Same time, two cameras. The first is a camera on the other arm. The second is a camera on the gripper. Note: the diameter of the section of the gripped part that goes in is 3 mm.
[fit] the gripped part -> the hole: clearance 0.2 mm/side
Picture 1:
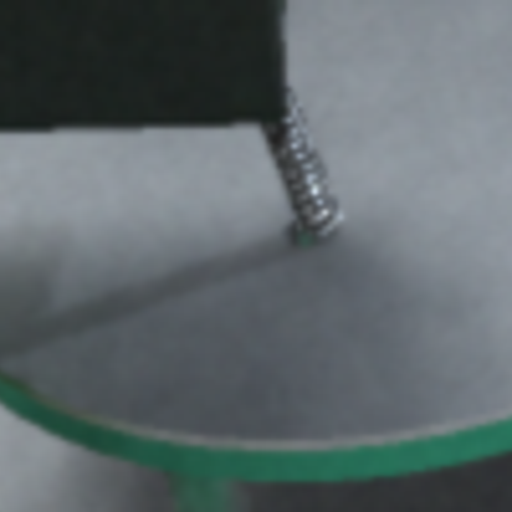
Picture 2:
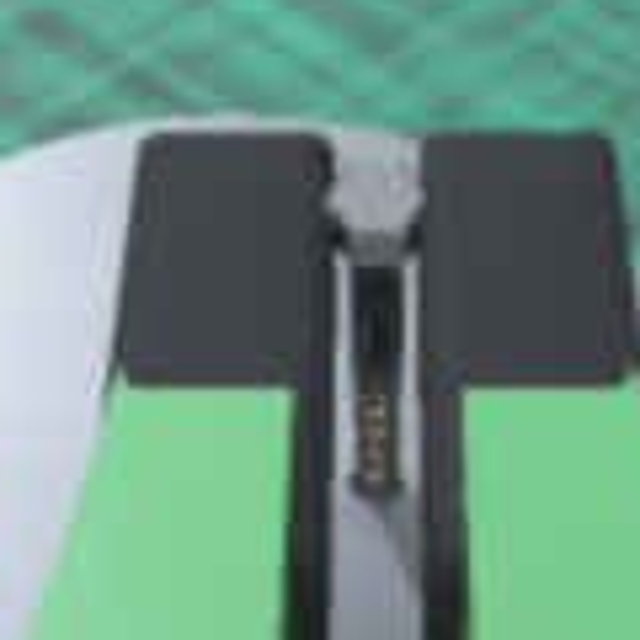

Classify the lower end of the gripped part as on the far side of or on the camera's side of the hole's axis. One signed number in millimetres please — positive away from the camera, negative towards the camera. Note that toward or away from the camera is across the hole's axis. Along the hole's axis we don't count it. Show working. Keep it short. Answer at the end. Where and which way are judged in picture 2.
Picture 2: tip at [376, 465], hole at [376, 482]
Picture 1: tip at [321, 223], hole at [308, 231]
Let g be the gap along the axis, d the offset away from picture 2's camera, and s the offset to the right in picture 2
s ≈ -0.1 mm
In picture 2 it looks 1.0 mm out along the axis: 0.65 g + 0.76 d = 1.0
In picture 1 it looks 0.3 mm out along the axis: 0.85 g - 0.1 d - 0.51 s = 0.3
Solving: g = 0.4 mm, d = 1.0 mm
Answer: 1.0
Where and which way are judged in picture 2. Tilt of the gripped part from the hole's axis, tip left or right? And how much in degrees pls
Right, 4°
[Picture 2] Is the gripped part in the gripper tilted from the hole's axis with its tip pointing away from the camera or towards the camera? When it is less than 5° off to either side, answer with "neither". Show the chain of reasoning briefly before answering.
If it were straight, the gripped part would be seen about 41° from end-on
It's seen about 30° from end-on
Its upper end leans 41 - 30 = 11° towards the camera, so its tip points away from the camera
Answer: Away
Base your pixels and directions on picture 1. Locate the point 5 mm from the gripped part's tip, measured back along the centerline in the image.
[292, 149]
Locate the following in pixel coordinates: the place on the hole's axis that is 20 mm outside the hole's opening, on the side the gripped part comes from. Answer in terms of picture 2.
[415, 232]
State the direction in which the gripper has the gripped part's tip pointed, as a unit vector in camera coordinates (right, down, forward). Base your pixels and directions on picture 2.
[0.00, 0.58, 0.82]
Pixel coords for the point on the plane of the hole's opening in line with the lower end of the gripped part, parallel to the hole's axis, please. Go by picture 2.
[376, 470]
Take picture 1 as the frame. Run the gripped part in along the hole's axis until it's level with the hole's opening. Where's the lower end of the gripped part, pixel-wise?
[322, 229]
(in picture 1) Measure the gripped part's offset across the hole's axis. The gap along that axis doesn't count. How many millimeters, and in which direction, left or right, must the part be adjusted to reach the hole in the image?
0.9 mm, left
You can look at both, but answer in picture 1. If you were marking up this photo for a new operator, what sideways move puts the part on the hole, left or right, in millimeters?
Left, 0.9 mm
